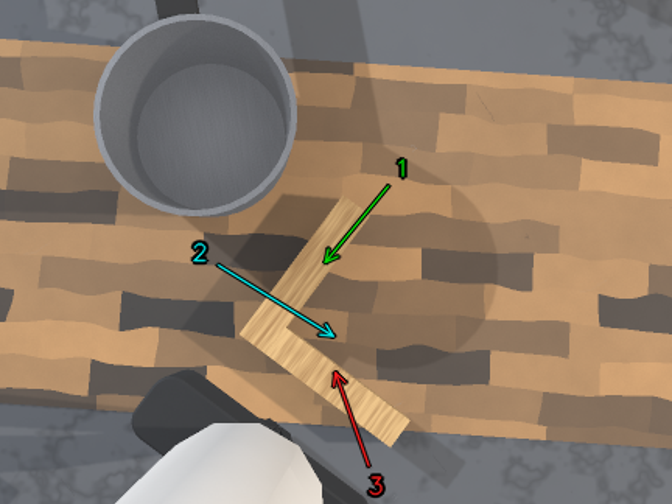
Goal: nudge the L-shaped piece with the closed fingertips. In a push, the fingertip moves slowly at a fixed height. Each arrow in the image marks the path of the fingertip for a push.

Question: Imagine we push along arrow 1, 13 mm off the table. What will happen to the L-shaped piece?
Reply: It slides, and turns counterclockwise by about 10° (seen from above).
